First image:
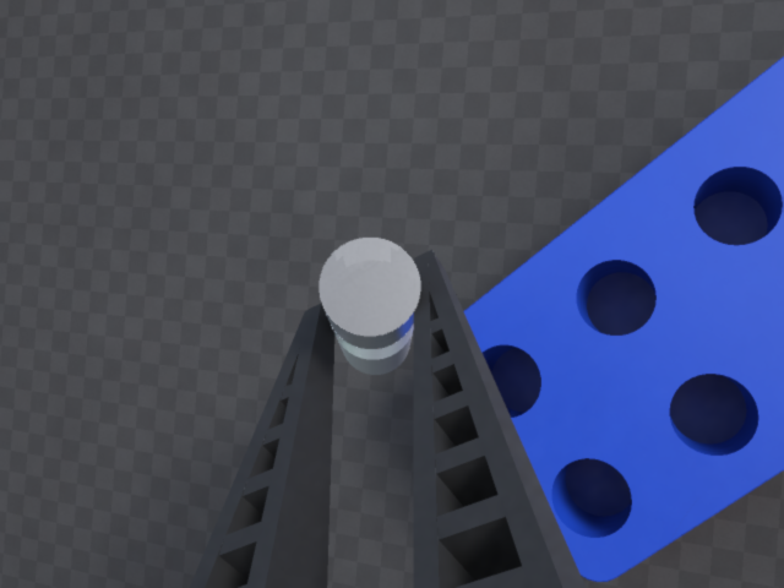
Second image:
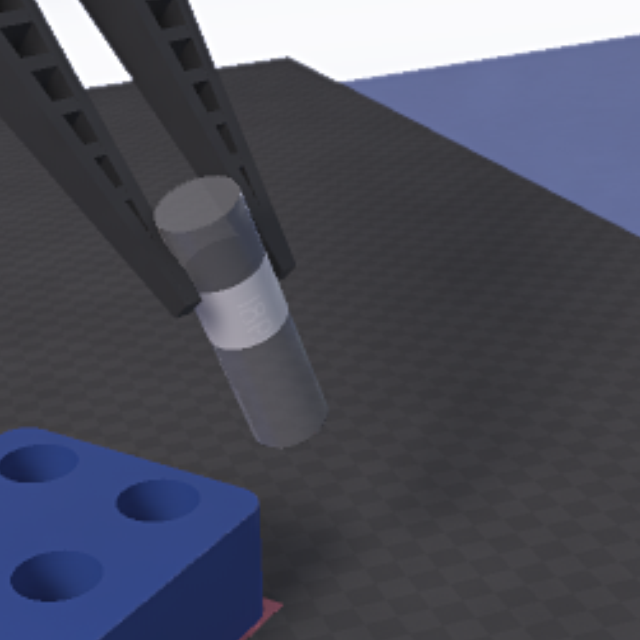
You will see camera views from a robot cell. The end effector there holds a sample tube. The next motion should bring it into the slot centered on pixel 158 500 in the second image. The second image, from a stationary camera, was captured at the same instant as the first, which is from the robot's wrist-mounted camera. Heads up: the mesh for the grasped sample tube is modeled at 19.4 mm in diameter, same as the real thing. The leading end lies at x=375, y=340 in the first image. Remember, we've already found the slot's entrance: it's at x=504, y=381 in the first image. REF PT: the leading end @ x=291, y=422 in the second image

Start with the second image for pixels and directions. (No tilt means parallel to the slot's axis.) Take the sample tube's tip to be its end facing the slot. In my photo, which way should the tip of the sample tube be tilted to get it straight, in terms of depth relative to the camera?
Toward the camera
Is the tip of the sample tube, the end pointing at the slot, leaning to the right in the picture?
Yes
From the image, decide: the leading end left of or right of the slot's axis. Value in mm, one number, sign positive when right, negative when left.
34
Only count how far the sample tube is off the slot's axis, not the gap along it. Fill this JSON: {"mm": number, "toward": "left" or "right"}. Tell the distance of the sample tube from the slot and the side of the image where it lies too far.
{"mm": 34, "toward": "right"}
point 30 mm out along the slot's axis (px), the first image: x=479, y=384
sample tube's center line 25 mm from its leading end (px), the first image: x=374, y=324
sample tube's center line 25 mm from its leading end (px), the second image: x=258, y=346
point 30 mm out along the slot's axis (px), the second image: x=149, y=393
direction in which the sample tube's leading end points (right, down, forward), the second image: [0.29, 0.67, 0.68]
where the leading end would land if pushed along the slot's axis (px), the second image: x=292, y=495
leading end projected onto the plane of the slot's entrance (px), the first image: x=401, y=342
